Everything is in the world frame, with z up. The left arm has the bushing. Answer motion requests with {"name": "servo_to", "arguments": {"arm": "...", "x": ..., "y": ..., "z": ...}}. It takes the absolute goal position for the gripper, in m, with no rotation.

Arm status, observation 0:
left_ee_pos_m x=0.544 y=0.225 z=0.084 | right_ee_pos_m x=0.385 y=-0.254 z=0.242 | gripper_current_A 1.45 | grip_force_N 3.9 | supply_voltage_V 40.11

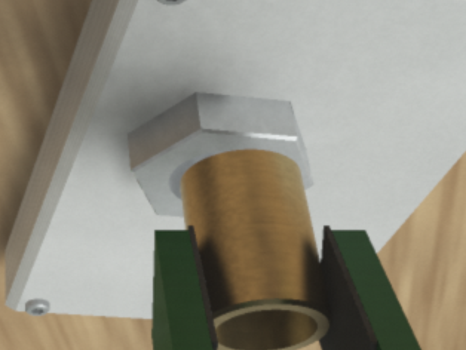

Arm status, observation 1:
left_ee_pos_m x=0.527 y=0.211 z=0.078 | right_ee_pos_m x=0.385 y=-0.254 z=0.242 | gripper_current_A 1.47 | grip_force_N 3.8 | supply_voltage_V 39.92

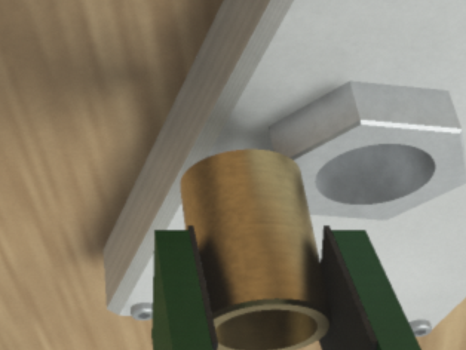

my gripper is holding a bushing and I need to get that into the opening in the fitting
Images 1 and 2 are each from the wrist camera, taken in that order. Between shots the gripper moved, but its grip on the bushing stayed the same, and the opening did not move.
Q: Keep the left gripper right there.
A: {"name": "servo_to", "arguments": {"arm": "left", "x": 0.527, "y": 0.211, "z": 0.078}}
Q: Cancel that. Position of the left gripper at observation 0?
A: x=0.544 y=0.225 z=0.084
